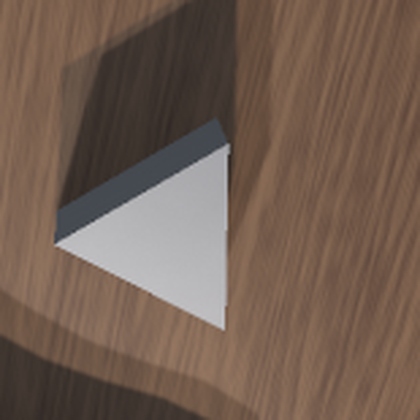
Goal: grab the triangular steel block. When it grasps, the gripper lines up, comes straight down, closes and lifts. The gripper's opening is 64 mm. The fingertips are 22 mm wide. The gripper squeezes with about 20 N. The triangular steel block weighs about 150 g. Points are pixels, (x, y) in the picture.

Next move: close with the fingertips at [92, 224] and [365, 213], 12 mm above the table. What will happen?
A finger hits the triangular steel block on the way in.
